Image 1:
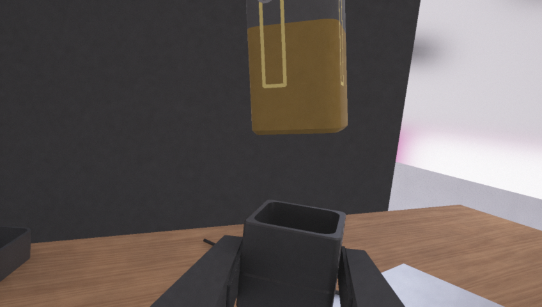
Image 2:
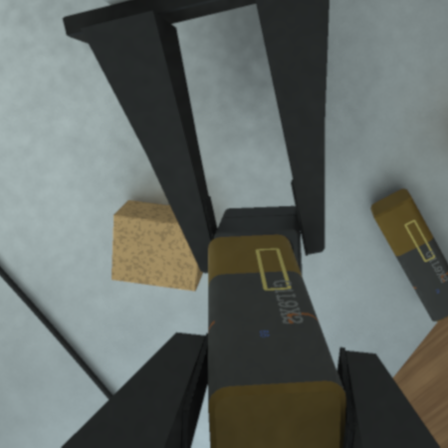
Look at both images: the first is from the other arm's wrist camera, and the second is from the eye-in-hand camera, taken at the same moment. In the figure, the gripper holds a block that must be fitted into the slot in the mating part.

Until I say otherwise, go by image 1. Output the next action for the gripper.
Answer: Tilt the block's back end 9° right, pivoting on its tip. Turn it 3° counterclockwise, as seen from its back end. Shift the block 1.7 mm right and 9.9 mm away from the camera. Then guide it straight in.
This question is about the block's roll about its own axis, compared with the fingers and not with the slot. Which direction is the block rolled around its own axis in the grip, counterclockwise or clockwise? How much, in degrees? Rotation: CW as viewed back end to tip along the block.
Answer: 5° counterclockwise
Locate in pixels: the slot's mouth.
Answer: (299, 216)
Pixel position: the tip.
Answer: (302, 131)
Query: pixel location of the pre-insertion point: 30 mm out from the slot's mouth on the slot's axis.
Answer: (312, 107)
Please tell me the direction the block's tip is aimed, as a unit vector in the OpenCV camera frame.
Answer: [0.04, 0.99, 0.10]
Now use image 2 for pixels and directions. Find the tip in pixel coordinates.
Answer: (249, 272)
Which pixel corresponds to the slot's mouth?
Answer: (258, 270)
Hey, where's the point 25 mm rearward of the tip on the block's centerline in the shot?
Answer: (257, 319)
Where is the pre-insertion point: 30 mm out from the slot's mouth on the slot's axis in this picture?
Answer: (249, 319)
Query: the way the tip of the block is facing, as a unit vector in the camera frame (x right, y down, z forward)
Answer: [-0.06, -0.30, 0.95]
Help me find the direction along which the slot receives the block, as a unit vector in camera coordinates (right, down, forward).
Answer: [0.09, -0.30, 0.95]
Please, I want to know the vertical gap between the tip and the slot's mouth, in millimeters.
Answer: 24.2
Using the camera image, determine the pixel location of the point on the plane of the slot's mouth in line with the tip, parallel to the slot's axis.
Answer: (257, 238)
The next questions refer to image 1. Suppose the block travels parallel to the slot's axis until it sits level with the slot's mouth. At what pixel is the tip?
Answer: (291, 227)
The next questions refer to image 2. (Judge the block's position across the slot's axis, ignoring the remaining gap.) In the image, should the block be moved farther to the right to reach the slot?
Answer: Yes
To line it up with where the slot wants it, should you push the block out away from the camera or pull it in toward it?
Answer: Push out
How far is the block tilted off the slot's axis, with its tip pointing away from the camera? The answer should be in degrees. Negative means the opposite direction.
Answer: 2
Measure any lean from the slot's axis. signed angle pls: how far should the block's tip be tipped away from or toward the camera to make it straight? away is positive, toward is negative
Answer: -2°
